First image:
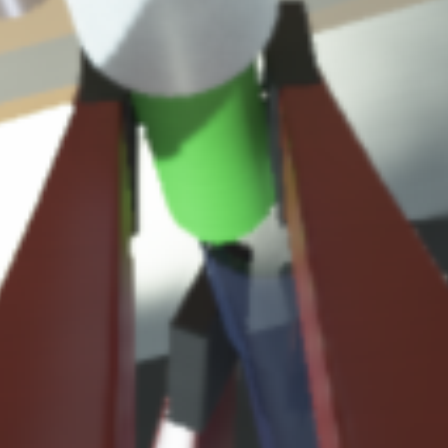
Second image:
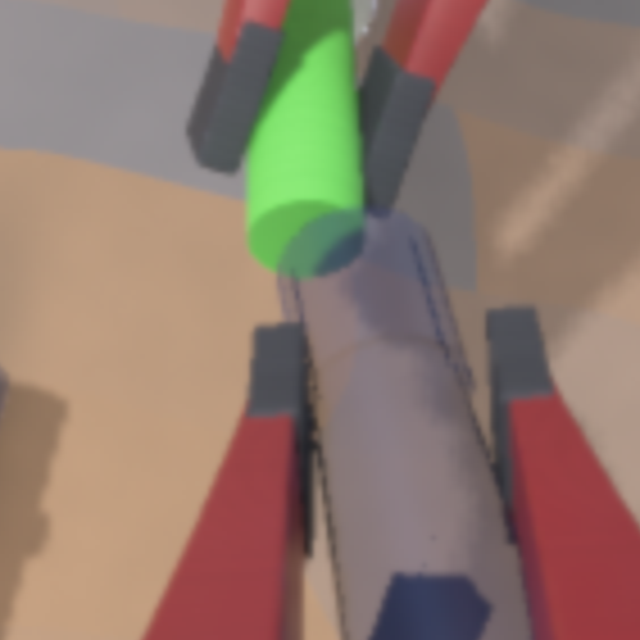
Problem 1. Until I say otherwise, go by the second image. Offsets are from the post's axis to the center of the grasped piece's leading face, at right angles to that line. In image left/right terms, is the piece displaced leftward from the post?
No

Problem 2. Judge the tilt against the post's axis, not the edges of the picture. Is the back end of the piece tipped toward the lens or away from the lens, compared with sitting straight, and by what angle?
Toward the lens, 8°

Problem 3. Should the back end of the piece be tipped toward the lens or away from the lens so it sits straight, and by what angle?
Away from the lens, 8°

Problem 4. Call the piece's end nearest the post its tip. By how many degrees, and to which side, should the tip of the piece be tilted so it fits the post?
7° to the right

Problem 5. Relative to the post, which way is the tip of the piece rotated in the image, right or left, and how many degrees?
Left, 7 degrees

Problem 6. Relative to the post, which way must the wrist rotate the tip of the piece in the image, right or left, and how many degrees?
Right, 7 degrees
